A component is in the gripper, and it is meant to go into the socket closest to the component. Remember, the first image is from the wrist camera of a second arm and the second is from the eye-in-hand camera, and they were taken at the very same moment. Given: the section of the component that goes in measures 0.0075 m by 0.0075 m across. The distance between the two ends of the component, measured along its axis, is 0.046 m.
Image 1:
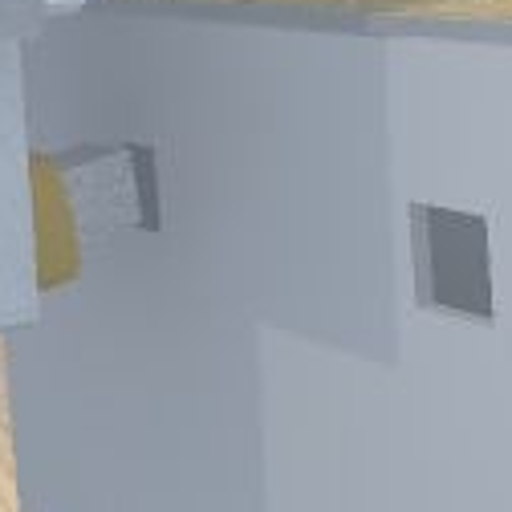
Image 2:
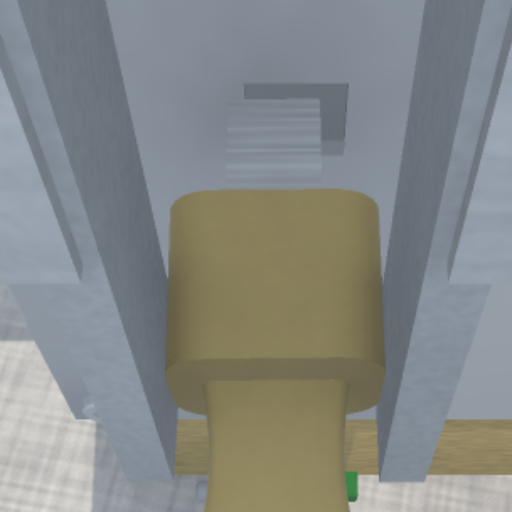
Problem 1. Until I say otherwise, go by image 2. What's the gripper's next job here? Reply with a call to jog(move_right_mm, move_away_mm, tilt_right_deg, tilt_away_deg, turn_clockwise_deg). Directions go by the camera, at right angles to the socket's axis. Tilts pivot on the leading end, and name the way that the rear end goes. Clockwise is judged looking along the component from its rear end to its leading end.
jog(1.8, 0.3, -1, -7, 0)
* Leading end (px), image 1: [116, 180]
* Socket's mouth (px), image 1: [133, 185]
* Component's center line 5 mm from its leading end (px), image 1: [74, 194]
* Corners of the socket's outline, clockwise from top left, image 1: [107, 138], [153, 147], [161, 234], [115, 220]
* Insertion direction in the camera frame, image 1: [0.90, -0.12, 0.41]
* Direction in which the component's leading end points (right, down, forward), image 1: [0.88, -0.24, 0.41]
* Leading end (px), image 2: [274, 126]
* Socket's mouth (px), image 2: [296, 121]
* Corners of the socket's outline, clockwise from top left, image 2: [243, 83], [348, 83], [343, 156], [248, 156]
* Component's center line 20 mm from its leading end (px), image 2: [276, 343]
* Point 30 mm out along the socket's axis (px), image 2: [296, 440]
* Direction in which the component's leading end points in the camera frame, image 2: [-0.01, -0.96, 0.28]
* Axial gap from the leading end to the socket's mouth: 0.001 m
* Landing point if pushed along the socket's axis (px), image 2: [274, 118]
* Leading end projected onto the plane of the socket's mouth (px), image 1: [123, 179]
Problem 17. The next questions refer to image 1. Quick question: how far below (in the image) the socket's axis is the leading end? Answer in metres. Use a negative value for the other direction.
-0.001
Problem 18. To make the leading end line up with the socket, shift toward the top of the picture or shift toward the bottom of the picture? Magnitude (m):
0.001 m down
